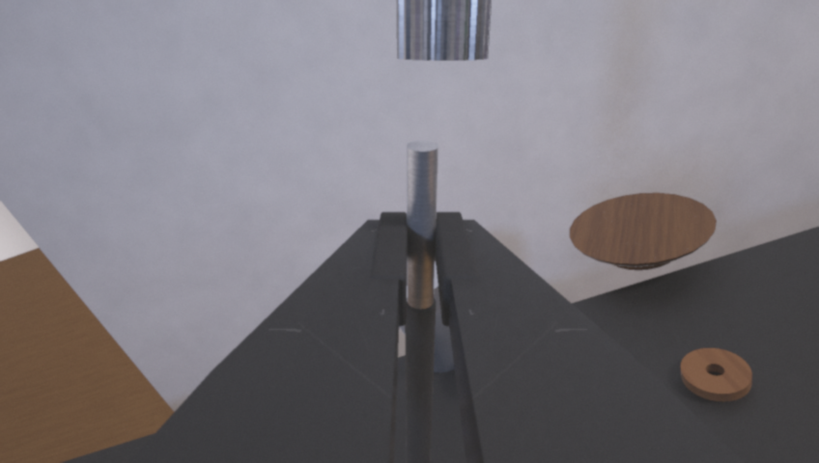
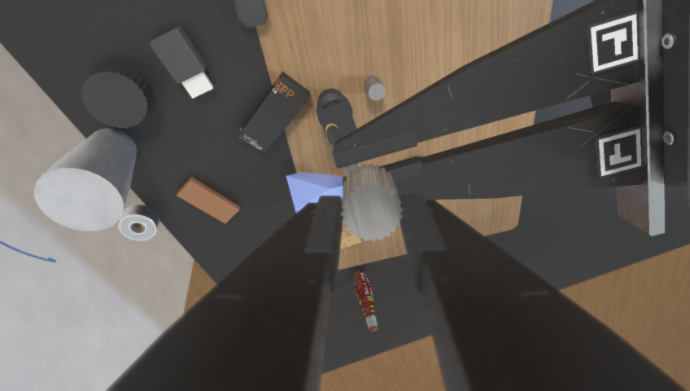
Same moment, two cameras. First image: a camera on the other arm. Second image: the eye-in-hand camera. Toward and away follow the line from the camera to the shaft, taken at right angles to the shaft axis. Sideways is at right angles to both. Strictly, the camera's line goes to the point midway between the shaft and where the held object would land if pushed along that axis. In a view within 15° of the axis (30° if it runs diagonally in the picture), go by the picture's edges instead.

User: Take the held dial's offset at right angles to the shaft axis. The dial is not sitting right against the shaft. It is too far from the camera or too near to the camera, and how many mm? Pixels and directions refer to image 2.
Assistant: Too near to the camera, by 3.1 mm.

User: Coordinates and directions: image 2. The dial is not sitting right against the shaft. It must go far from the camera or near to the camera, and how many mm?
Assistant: Far from the camera, by 3.1 mm.

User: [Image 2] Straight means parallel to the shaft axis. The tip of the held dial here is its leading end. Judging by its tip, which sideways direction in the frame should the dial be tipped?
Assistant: Left
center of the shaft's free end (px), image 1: (422, 145)
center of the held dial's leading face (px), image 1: (442, 58)
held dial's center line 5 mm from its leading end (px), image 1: (443, 28)
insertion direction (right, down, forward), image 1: [0.00, 0.85, 0.52]
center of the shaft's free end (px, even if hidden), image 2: (361, 184)
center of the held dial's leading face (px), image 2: (368, 188)
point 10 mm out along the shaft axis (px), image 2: (365, 192)
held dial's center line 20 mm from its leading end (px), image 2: (371, 212)
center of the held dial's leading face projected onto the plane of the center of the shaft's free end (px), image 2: (360, 175)
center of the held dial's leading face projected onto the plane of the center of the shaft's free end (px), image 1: (439, 147)

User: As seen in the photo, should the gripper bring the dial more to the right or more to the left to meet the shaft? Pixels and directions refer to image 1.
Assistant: It should bring it more to the left.

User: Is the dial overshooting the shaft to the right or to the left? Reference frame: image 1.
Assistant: right

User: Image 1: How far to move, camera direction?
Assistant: 0.7 mm away from the camera.

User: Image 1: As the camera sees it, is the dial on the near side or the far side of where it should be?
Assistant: the near side
